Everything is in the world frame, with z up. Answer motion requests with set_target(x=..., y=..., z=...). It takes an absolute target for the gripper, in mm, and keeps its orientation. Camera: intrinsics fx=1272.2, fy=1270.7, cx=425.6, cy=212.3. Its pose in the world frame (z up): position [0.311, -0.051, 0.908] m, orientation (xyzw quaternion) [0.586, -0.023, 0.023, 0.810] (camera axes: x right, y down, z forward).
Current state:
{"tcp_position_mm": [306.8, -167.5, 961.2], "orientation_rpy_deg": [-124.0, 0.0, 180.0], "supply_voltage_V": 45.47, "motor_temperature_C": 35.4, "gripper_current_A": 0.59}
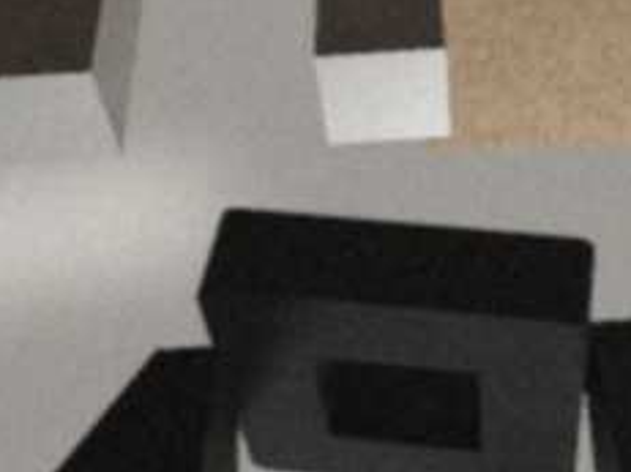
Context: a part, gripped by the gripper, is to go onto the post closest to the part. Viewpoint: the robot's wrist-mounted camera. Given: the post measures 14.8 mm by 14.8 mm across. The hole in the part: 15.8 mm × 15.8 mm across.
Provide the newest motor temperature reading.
35.4 C

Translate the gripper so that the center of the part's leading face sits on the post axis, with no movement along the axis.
set_target(x=304.5, y=-167.6, z=961.4)
